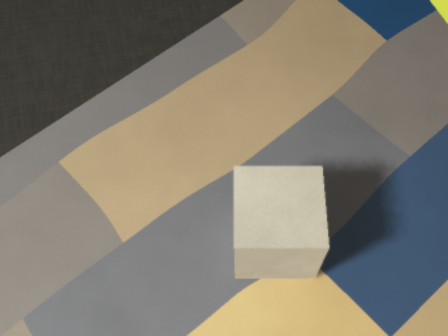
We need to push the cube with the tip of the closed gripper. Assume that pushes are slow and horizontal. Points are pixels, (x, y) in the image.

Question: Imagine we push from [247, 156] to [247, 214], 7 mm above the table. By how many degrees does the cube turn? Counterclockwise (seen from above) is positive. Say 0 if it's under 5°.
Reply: 22
